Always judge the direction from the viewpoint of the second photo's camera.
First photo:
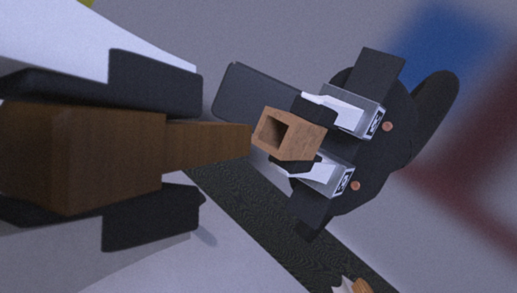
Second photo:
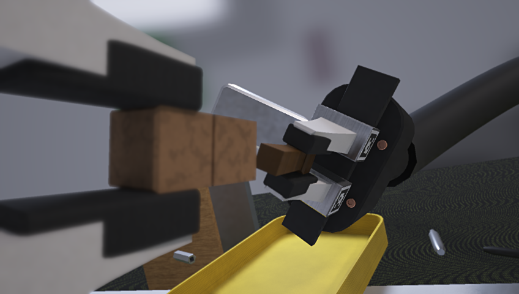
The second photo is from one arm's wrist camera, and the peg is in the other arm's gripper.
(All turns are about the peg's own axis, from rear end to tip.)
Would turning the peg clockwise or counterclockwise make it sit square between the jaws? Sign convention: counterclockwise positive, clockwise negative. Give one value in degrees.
-7
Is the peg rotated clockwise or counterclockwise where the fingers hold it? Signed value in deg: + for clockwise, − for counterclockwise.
-7
